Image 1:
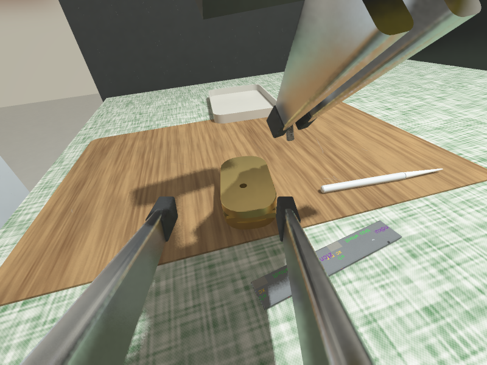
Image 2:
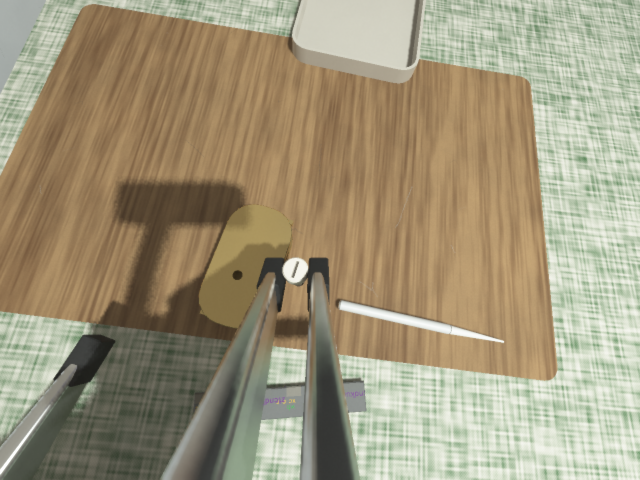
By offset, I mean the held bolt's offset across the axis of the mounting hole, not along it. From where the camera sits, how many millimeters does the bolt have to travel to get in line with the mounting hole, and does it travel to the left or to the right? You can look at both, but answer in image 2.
39.0 mm, to the left
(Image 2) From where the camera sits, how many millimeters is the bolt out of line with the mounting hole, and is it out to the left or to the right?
39.0 mm, to the right
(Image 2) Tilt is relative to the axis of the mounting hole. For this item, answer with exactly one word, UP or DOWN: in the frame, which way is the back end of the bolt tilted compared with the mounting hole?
UP
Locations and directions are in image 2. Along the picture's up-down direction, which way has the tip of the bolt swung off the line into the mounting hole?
Downward
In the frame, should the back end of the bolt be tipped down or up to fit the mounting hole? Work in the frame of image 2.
down
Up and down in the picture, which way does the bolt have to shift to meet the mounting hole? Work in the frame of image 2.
Up
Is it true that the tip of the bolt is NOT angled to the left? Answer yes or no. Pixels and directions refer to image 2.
yes
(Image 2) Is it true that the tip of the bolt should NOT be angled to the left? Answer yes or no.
no
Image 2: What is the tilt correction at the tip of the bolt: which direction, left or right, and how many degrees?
Left, 4°
